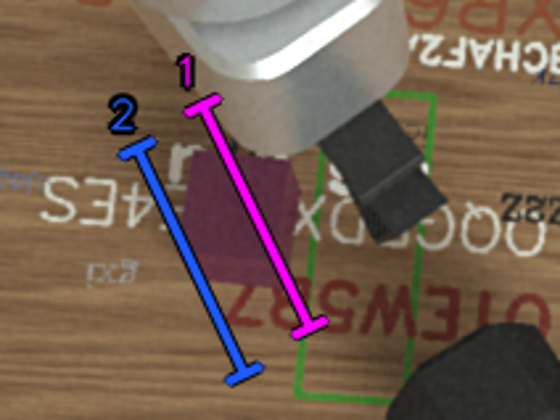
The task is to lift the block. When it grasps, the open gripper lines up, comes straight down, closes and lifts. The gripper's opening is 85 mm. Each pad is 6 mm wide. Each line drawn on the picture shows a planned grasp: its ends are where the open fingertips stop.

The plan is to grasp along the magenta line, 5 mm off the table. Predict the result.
It's held firmly, and lifts cleanly.
